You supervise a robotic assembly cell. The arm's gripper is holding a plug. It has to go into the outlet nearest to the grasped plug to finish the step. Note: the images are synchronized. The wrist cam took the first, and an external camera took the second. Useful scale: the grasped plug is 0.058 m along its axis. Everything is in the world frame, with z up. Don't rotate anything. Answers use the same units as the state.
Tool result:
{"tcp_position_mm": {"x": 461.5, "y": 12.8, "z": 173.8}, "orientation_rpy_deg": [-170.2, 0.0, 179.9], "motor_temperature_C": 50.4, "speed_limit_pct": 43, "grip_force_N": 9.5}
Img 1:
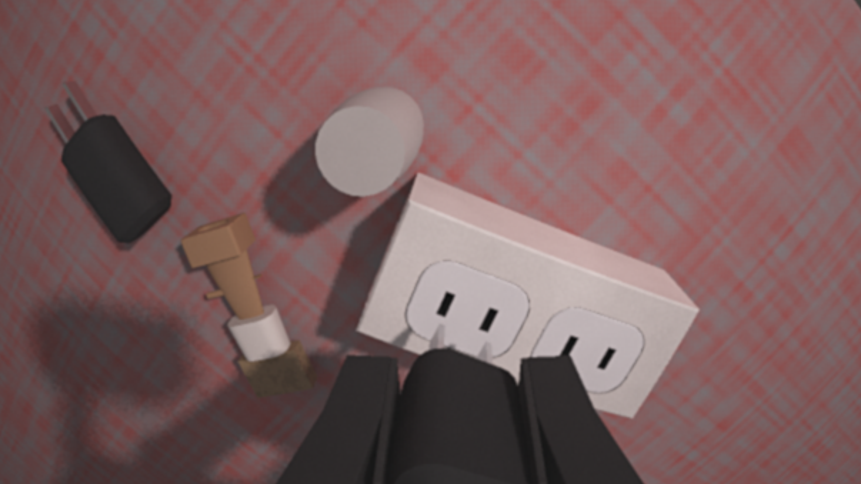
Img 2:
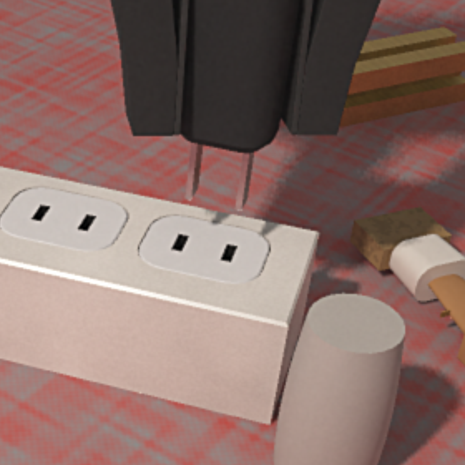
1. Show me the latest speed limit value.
43%
